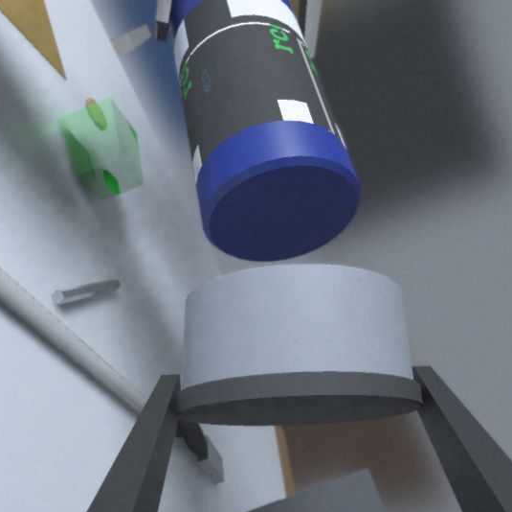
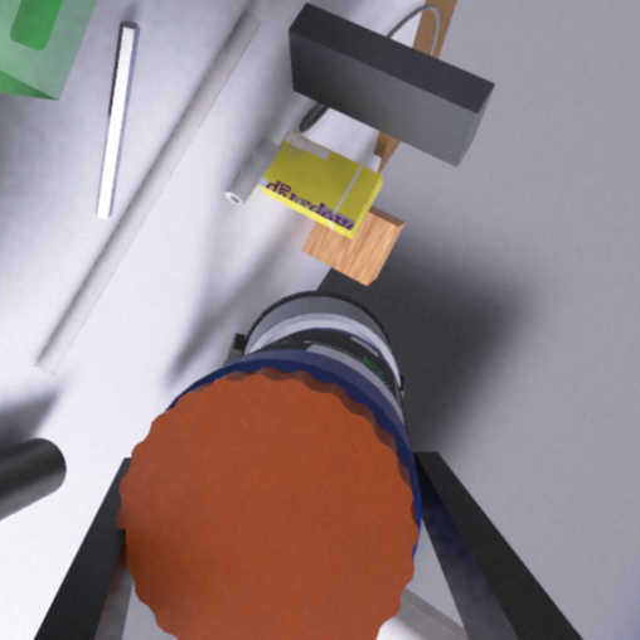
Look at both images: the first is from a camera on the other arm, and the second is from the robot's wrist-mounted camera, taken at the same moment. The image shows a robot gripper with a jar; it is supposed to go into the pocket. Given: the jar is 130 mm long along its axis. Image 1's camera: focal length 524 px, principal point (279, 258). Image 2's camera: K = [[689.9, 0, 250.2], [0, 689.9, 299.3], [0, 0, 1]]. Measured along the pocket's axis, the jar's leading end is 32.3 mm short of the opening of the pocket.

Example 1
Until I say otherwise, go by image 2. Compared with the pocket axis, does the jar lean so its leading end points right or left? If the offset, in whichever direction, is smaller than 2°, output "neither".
right
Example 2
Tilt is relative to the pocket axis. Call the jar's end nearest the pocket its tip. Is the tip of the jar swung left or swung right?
It's swung right.
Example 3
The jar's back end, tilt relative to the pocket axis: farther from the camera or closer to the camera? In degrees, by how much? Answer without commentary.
13° closer
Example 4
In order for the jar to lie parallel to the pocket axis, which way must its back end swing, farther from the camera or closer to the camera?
farther
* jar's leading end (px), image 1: (284, 219)
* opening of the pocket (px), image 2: (318, 389)
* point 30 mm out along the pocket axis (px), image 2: (321, 419)
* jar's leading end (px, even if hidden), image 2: (322, 404)
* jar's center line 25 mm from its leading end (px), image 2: (316, 417)
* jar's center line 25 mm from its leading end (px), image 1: (269, 165)
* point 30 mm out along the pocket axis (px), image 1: (289, 215)
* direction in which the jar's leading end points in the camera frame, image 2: [0.18, -0.01, 0.98]
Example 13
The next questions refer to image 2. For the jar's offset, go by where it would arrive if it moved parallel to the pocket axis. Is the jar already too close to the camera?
Yes
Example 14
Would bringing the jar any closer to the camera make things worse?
Yes
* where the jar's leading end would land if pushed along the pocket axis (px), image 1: (288, 310)
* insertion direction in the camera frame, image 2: [0.06, -0.23, 0.97]
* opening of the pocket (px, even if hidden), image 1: (293, 303)
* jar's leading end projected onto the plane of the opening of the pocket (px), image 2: (319, 373)
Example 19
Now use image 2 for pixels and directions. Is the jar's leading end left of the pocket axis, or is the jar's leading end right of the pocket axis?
right
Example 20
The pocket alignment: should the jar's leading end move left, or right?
left
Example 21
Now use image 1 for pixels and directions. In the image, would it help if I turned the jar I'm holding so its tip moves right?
No
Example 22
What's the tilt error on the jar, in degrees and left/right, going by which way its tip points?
10° right
